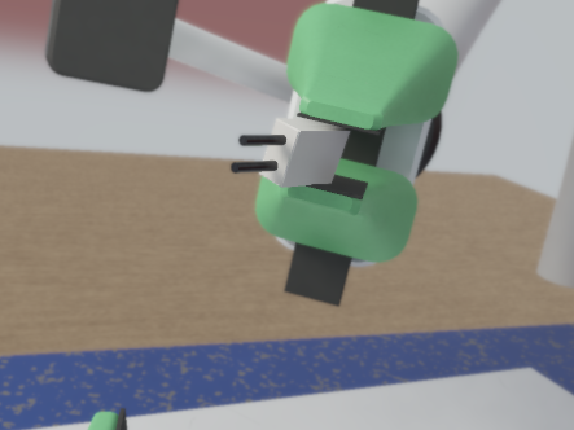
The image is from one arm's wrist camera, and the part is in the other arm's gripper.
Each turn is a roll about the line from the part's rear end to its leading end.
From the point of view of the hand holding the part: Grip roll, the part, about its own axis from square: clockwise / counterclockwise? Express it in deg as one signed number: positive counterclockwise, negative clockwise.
9
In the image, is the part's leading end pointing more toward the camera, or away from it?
toward
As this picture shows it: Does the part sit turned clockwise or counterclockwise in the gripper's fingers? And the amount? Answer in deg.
9° clockwise
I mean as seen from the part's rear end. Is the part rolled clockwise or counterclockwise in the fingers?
counterclockwise
